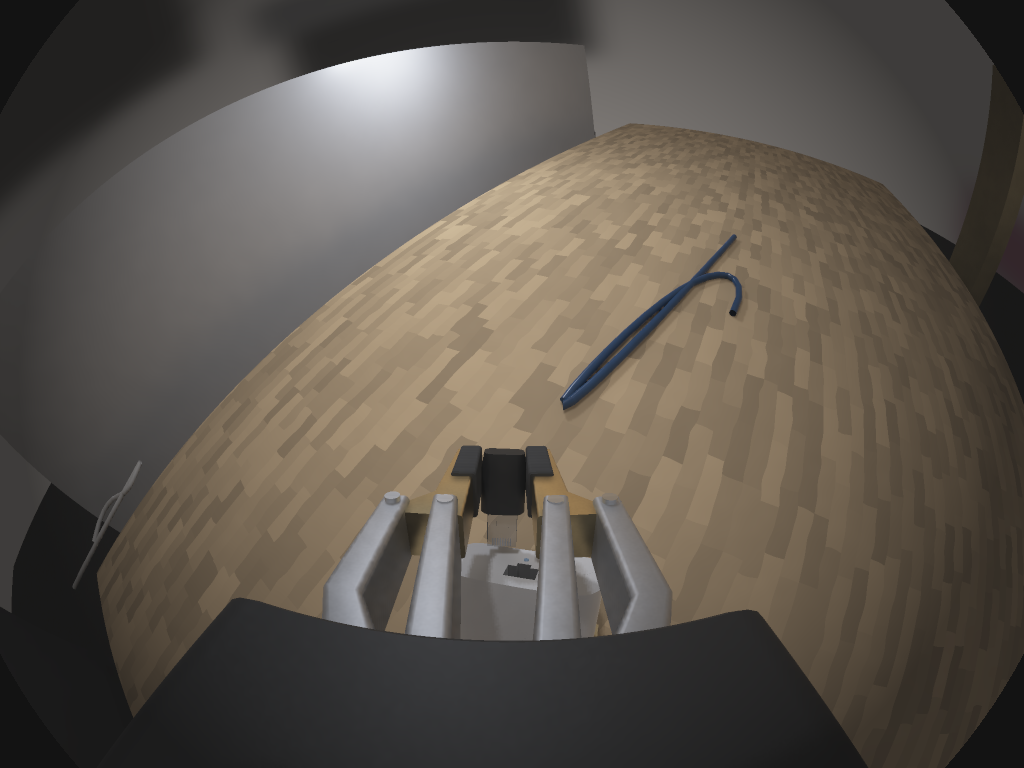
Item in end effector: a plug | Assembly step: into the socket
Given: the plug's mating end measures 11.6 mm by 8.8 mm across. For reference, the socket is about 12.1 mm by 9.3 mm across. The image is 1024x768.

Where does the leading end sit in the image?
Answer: x=501, y=543

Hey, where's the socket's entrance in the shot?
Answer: x=521, y=572

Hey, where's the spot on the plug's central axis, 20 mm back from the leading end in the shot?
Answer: x=503, y=498

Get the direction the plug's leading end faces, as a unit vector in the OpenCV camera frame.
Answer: [-0.04, 1.00, 0.04]

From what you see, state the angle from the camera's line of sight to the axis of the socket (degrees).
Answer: 53.5 degrees

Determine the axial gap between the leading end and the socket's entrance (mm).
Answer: 4.0 mm

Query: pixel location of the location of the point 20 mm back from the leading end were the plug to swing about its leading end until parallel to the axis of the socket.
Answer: x=501, y=499

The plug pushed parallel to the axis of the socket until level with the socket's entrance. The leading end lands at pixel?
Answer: x=501, y=551

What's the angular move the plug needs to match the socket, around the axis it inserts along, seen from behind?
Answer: 15.3 degrees clockwise

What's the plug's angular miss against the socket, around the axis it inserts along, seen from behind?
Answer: 15.3 degrees counterclockwise

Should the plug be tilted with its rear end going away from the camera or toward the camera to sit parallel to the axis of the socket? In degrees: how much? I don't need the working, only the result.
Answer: Toward, 4.2 degrees

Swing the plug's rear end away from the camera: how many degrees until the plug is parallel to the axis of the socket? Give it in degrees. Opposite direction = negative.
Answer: -4.2

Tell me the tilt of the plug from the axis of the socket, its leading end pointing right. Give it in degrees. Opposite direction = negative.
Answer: -1.1

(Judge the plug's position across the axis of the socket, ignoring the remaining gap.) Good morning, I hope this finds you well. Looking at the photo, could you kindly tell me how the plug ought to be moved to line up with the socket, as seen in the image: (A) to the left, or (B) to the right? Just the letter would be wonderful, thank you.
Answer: B

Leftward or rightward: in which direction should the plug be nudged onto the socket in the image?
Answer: Rightward

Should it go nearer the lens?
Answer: Yes

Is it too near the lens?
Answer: No
